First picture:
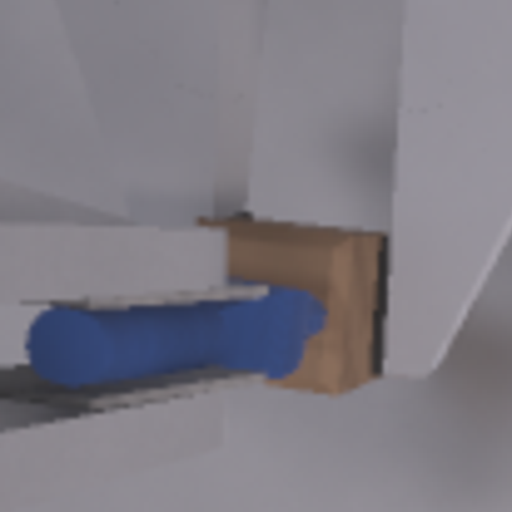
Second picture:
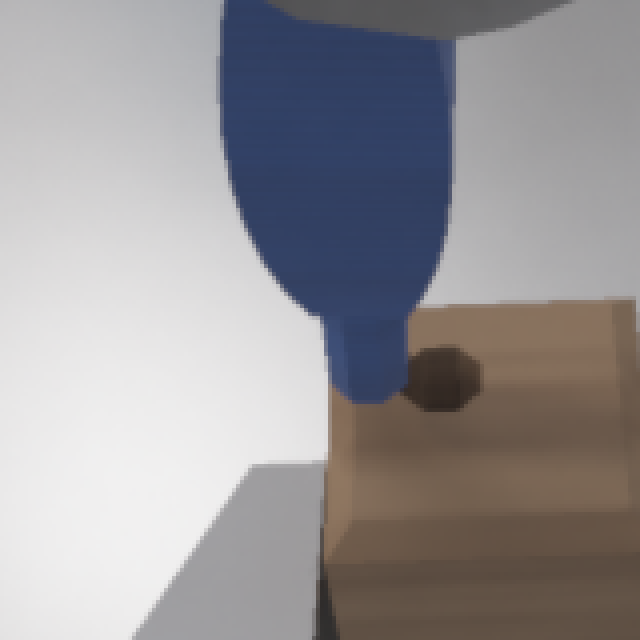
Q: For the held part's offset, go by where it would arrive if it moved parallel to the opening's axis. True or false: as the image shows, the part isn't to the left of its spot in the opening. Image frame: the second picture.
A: False
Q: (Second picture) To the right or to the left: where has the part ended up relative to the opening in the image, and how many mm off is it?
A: To the left, 4 mm
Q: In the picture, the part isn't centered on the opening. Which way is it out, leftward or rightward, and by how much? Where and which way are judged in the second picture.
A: Leftward, 4 mm
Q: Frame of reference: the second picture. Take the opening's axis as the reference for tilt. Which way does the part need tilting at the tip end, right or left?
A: Right
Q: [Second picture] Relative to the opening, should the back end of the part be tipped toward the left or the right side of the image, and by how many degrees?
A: Toward the left side, 2 degrees
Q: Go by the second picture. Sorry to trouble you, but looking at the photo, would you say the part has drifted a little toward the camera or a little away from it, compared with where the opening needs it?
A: toward
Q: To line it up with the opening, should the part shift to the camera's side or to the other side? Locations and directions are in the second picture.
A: the other side
